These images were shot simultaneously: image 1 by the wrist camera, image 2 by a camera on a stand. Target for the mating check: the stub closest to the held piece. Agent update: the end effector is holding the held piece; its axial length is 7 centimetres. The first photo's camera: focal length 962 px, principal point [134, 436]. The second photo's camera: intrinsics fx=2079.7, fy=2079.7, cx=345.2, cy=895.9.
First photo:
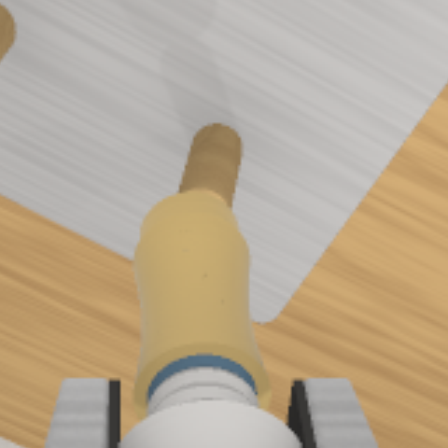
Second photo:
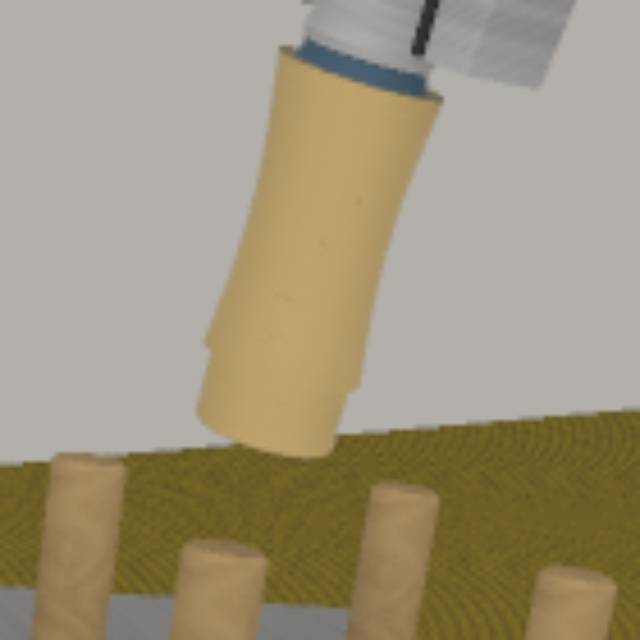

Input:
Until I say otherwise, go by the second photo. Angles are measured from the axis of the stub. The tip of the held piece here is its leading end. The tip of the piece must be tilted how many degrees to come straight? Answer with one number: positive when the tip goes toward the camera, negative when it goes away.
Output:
+7°
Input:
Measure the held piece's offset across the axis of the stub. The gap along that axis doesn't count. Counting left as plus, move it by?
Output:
2.1 mm
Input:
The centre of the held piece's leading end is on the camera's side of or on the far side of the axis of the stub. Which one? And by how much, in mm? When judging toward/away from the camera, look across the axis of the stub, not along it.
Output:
Far side, 3.2 mm
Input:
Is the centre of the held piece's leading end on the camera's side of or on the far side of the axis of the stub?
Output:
Far side
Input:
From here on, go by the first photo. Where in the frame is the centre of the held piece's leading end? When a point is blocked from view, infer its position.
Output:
[189, 235]
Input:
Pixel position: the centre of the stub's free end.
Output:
[200, 217]
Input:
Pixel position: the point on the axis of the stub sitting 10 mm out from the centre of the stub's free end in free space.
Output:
[193, 247]
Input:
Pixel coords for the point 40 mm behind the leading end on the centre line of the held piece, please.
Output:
[202, 403]
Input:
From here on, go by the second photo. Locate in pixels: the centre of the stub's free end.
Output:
[226, 547]
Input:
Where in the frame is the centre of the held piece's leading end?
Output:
[263, 431]
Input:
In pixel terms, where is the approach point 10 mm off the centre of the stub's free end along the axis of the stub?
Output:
[239, 458]
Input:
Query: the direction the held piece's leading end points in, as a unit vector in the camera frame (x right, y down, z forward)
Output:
[-0.28, 0.85, 0.45]
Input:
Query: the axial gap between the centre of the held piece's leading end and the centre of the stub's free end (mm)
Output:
12.9 mm
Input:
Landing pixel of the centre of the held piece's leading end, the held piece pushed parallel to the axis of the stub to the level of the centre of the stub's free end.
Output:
[245, 545]
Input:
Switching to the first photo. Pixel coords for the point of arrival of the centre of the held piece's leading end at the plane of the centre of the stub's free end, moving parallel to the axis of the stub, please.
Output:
[199, 196]
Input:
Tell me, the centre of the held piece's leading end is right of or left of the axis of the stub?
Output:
Left
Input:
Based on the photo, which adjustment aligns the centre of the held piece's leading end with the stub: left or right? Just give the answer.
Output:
Right
